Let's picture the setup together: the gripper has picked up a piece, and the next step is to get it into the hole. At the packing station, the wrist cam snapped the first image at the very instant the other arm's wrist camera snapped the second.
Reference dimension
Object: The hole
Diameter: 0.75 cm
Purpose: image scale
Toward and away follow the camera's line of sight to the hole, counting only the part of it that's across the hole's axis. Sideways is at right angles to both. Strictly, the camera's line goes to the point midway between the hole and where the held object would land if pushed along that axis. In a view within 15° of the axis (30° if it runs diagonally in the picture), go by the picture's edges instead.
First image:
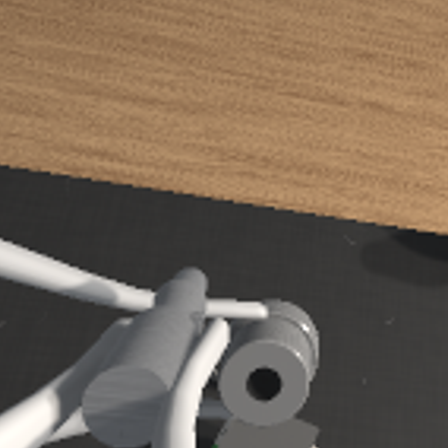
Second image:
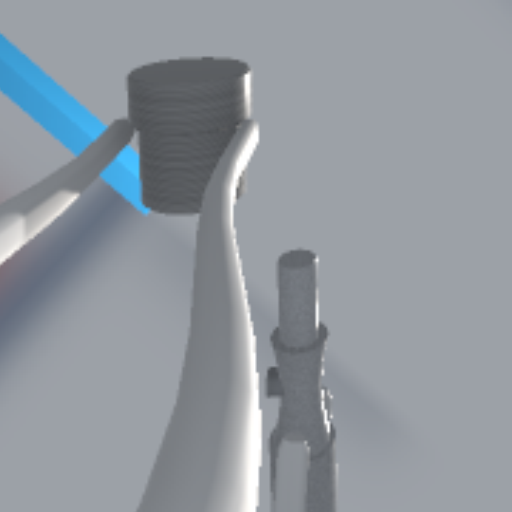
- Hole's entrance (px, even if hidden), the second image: (194, 194)
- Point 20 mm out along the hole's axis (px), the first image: (255, 427)
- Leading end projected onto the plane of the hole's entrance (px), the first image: (194, 277)
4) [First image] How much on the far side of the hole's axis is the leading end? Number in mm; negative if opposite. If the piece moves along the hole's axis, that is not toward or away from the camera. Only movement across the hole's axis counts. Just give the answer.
-17.4
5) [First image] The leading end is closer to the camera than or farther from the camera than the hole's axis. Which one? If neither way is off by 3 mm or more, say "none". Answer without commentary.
Closer
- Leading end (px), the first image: (190, 283)
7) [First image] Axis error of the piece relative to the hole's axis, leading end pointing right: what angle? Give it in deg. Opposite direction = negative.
-1
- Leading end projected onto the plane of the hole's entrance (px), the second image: (296, 232)
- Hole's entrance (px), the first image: (264, 384)
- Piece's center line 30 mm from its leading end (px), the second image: (302, 424)
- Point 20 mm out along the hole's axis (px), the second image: (198, 295)
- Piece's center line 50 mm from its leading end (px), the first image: (139, 384)
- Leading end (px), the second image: (297, 258)
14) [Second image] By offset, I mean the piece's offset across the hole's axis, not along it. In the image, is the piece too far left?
No
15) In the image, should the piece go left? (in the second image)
Yes
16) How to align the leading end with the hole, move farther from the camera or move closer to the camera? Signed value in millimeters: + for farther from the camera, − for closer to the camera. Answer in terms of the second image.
21.0
